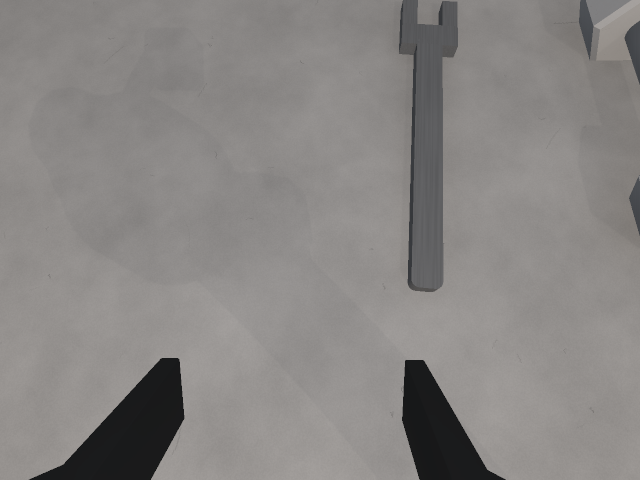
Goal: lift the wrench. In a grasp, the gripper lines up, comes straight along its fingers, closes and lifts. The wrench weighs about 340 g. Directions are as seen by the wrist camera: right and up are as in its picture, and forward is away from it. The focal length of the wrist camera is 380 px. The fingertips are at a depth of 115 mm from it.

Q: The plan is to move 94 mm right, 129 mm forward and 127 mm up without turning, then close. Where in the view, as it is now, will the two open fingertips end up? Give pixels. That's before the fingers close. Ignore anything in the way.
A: [401, 113] and [505, 113]

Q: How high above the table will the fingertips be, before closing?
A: 11 mm

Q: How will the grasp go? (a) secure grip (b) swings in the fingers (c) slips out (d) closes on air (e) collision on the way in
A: a

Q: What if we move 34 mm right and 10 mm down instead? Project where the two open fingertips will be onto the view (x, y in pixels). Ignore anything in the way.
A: [293, 421] and [515, 423]

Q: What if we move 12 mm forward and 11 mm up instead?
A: [195, 342] and [395, 344]
